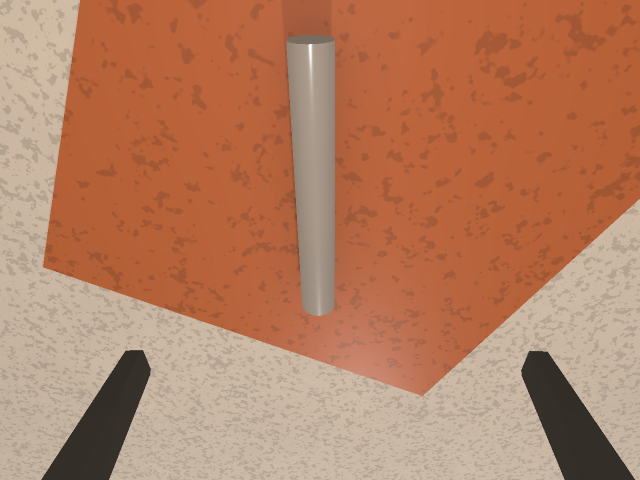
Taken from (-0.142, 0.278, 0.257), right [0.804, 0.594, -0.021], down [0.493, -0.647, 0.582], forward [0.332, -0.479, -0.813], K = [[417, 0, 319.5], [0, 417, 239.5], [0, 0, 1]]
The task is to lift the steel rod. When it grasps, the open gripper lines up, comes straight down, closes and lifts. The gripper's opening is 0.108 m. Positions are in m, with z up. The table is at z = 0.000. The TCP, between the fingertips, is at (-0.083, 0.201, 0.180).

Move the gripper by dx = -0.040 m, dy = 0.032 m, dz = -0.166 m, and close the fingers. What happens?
It swings in the fingers, since they grip too far from its center of mass.

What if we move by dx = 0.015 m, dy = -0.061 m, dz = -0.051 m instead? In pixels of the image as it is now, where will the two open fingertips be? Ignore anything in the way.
(164, 349) and (394, 349)

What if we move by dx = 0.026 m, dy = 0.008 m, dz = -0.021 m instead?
(250, 326) and (571, 326)
